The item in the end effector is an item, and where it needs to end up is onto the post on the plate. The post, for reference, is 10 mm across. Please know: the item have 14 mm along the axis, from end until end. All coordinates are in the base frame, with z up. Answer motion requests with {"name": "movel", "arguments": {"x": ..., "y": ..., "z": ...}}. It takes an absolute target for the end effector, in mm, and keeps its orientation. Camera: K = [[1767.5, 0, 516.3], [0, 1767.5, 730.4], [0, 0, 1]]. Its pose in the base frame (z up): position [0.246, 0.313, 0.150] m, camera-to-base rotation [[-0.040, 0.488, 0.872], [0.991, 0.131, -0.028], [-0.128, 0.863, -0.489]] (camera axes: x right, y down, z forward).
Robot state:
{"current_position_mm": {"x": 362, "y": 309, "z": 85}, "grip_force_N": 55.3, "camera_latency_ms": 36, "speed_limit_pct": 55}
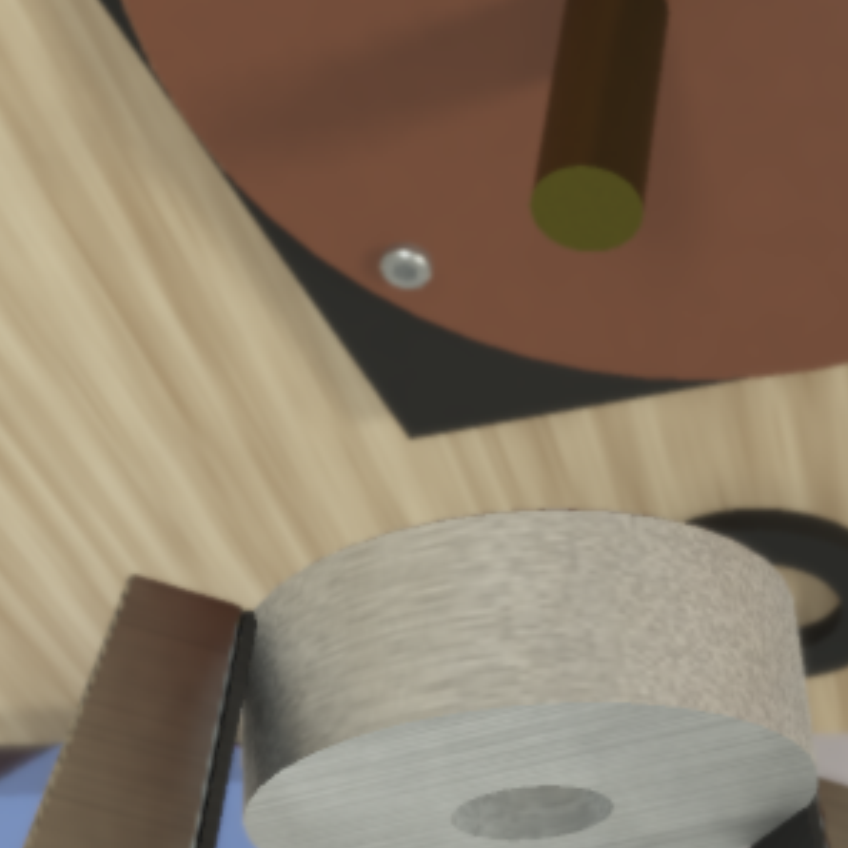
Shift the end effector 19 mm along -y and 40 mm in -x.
{"name": "movel", "arguments": {"x": 322, "y": 290, "z": 85}}
